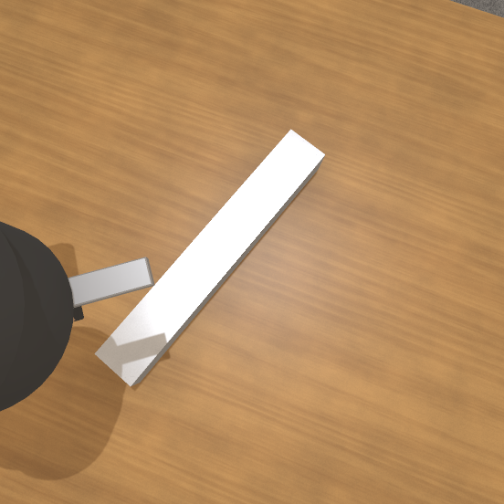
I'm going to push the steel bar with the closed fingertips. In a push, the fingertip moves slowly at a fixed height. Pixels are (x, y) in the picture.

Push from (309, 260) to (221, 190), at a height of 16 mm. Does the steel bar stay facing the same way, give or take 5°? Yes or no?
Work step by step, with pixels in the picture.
In the picture, it goes mostly left.
The center of mass is at (217, 252).
The push's line passes above the center of mass.
Pushing left, above the center of mass, turns it counterclockwise.
Answer: No
